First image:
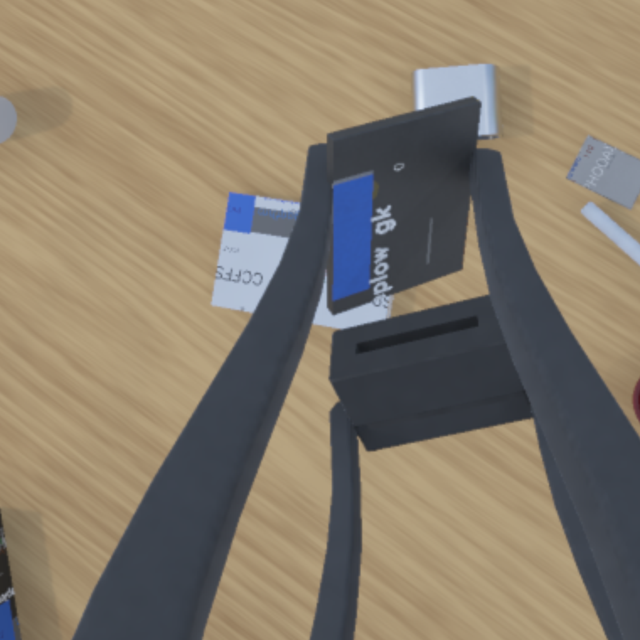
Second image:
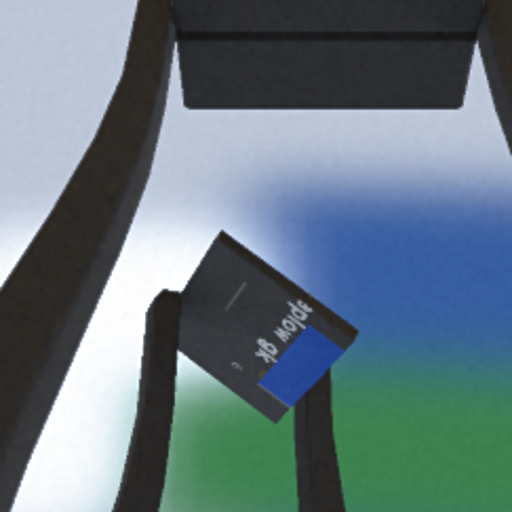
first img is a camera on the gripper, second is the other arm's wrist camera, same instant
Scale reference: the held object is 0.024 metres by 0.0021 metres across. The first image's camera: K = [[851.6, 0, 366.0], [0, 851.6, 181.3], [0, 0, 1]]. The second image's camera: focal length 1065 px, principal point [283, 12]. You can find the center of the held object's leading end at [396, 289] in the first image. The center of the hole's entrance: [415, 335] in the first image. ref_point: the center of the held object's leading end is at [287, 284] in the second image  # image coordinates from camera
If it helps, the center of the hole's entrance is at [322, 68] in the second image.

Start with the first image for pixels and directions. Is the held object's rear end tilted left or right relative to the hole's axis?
right
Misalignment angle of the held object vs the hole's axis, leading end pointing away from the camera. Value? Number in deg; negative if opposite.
6
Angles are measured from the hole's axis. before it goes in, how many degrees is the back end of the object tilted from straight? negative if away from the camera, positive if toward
+6°
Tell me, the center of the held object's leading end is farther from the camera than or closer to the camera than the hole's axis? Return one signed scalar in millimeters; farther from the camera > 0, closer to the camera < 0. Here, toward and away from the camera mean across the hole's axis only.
-17.7
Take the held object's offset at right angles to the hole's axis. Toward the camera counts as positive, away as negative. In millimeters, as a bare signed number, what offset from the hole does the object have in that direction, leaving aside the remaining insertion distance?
17.7
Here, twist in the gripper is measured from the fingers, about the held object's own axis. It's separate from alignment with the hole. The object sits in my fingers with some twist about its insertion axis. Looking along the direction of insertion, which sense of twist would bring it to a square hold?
Clockwise
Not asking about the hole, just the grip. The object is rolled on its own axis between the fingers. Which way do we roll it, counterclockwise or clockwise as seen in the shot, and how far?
Clockwise, 30°
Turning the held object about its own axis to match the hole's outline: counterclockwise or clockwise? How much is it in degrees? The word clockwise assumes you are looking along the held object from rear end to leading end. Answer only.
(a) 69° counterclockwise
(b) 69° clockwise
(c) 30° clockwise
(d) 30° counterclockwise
c
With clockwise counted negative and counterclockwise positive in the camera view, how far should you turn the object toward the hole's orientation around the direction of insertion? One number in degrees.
-30°
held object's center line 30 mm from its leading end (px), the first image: [406, 128]
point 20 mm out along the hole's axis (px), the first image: [383, 259]
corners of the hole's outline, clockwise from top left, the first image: [356, 343], [477, 315], [478, 326], [355, 354]
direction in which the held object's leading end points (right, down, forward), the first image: [-0.02, 0.82, 0.57]
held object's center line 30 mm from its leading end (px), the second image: [221, 368]
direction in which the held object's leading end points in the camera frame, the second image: [0.35, -0.63, -0.70]
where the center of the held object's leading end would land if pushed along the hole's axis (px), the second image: [287, 178]
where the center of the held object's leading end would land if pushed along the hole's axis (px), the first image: [443, 398]
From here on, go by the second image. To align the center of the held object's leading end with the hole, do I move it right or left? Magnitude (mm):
right, 4.0 mm
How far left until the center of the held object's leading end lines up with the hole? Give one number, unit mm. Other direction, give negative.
-4.0
